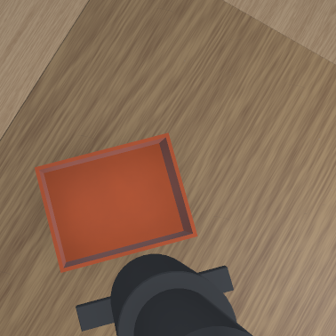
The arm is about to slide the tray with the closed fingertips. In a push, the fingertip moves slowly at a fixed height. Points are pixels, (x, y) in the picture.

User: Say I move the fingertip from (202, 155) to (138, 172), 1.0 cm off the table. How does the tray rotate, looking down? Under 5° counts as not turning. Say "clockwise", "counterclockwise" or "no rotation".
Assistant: counterclockwise

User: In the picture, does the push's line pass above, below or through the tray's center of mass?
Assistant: Above it

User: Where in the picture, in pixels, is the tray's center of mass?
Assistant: (113, 201)

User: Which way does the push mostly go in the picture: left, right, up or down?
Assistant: left
